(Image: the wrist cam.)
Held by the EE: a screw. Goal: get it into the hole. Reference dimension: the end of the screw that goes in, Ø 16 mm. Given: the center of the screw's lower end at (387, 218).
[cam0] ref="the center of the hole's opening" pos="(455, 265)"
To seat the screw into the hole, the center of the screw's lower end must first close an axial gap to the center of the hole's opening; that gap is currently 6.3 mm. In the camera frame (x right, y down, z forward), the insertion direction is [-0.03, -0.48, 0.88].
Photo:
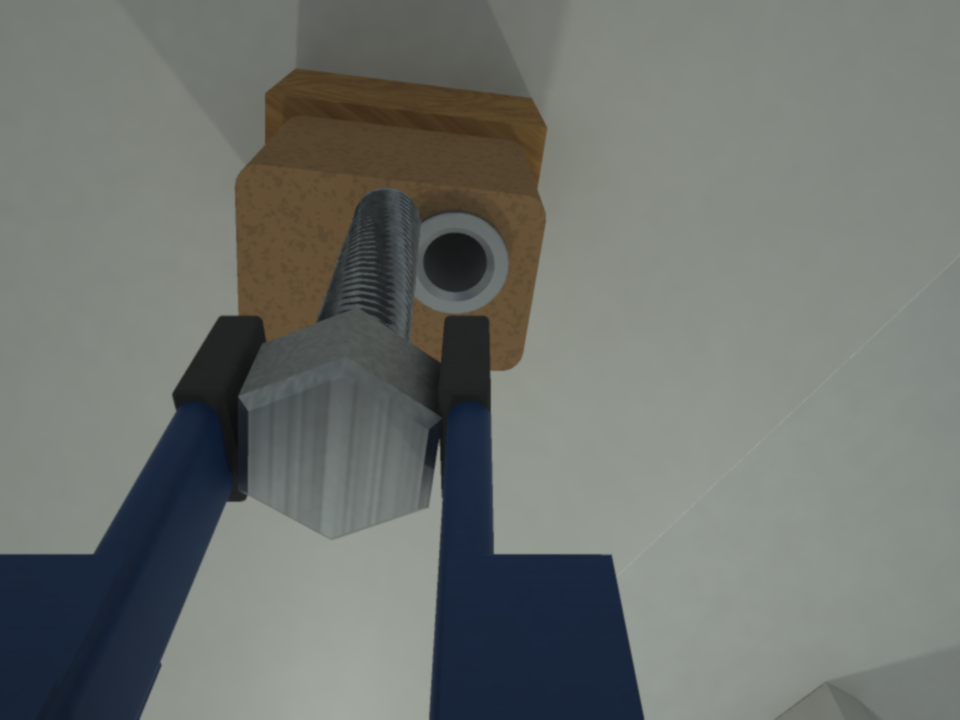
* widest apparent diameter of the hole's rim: 64 px
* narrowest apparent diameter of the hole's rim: 60 px
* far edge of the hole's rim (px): (451, 295)
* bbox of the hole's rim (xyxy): [422, 234, 487, 295]
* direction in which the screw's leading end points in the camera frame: [-0.04, -0.48, 0.88]
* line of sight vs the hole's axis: 22°
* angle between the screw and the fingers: 4°
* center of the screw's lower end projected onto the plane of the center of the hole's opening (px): (389, 210)
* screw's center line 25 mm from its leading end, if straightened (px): (378, 257)

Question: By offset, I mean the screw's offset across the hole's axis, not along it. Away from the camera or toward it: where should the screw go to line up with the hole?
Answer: Away from it

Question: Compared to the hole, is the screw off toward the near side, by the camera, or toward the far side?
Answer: Toward the near side, 12.4 mm.
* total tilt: 0°
